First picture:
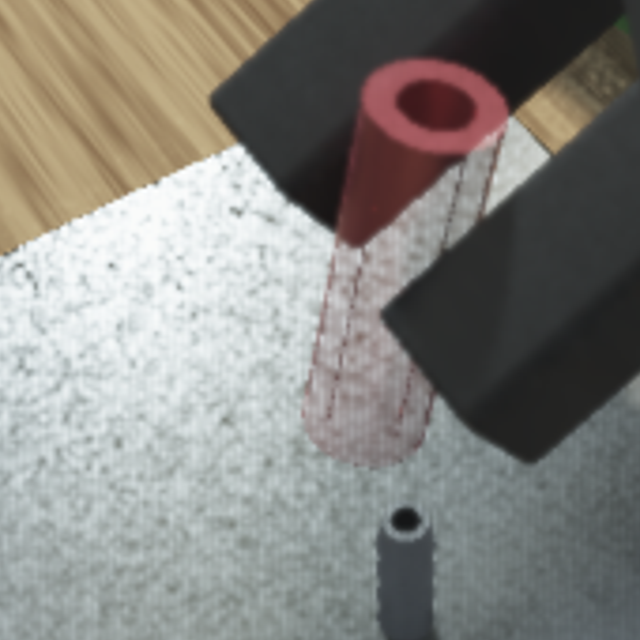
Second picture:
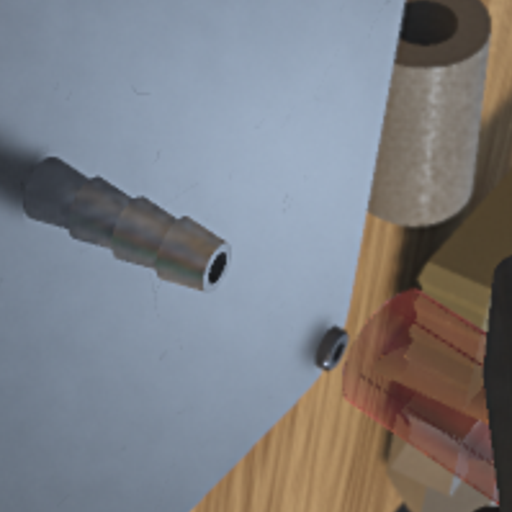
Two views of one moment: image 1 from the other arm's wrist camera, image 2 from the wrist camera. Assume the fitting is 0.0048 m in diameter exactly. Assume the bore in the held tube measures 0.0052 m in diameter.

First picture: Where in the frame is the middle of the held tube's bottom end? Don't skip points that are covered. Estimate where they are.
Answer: (363, 422)
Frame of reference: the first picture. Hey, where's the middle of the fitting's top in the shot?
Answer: (405, 520)
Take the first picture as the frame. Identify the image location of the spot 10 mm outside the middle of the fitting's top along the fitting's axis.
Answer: (405, 445)
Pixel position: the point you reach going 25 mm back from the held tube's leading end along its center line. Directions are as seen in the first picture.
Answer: (424, 157)
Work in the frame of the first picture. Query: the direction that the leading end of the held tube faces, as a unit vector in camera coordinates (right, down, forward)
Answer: [-0.14, 0.65, 0.74]
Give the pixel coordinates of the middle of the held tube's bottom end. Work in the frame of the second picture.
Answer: (382, 345)
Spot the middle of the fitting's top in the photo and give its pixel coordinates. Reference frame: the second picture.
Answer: (217, 268)
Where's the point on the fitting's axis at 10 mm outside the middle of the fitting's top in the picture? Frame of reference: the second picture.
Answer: (343, 325)
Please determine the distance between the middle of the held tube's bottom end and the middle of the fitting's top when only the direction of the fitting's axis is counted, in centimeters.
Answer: 1.22 cm
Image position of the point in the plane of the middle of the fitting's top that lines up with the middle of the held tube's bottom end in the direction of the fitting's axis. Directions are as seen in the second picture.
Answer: (232, 276)
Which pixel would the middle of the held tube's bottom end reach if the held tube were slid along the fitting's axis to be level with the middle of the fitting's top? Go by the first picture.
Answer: (366, 514)
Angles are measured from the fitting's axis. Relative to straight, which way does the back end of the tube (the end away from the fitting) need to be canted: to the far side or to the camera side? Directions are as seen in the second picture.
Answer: Far side
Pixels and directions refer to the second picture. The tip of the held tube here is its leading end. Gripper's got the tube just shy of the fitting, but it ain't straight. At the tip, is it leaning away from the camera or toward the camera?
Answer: Away
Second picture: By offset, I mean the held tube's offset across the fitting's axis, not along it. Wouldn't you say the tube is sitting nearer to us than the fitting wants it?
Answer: No
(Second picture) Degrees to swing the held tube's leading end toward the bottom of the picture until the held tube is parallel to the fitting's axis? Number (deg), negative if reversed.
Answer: 7.8
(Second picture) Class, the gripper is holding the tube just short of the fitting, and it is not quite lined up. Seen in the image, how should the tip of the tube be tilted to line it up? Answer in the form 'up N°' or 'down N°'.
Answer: down 7.8°
